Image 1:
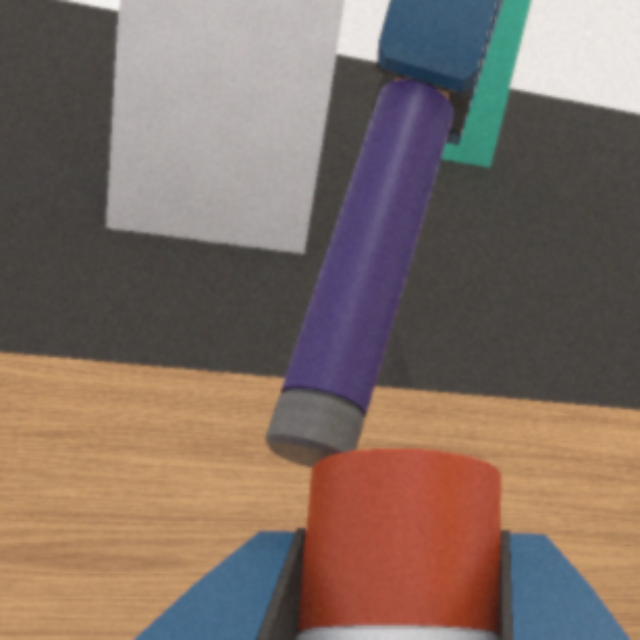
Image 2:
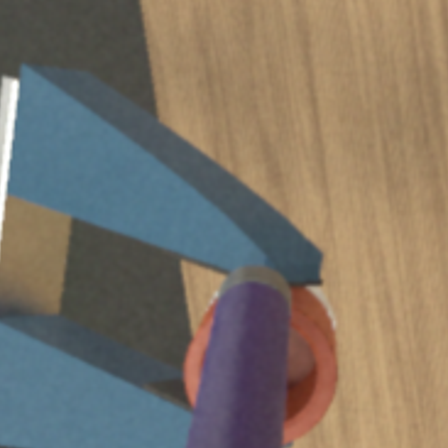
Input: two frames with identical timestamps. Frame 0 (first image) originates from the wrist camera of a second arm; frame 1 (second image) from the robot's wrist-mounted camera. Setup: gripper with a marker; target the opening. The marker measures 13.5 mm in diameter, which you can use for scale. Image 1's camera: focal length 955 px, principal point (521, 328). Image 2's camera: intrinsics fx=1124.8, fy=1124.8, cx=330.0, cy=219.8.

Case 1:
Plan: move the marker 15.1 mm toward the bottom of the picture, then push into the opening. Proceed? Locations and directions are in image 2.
Not yet. Tilt the marker's back end 12 degrees toward the top of the picture, pivoting on its leading end. Then make that move, and guide it straight in.
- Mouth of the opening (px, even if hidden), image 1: (407, 472)
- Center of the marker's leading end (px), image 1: (306, 457)
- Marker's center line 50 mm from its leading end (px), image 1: (393, 181)
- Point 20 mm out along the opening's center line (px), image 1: (413, 350)
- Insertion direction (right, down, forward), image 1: [0.00, 0.92, -0.38]
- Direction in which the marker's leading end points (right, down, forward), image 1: [-0.20, 0.89, -0.41]
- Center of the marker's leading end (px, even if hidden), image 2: (255, 297)
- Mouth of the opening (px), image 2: (261, 374)
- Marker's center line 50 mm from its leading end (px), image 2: (235, 438)
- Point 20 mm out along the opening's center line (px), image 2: (254, 407)
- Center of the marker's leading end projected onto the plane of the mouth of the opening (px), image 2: (255, 295)
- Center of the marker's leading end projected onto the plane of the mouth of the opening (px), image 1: (306, 466)
